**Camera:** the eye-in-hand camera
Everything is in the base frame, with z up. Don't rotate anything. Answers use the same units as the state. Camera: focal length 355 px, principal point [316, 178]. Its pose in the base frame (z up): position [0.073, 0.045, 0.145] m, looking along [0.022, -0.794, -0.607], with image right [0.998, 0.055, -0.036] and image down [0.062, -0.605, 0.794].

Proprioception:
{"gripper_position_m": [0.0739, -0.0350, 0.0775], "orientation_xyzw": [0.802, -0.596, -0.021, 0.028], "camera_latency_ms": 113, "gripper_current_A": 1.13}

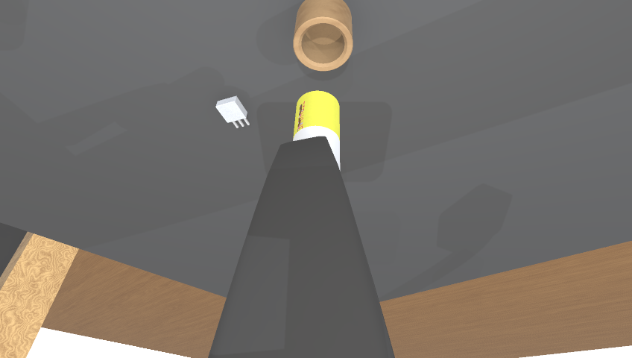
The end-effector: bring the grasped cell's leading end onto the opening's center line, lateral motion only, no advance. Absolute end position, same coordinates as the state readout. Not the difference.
[0.0747, -0.0347, 0.0775]
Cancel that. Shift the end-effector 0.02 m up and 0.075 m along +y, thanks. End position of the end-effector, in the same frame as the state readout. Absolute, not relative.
[0.0739, 0.0400, 0.0975]
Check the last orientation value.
[0.802, -0.596, -0.021, 0.028]
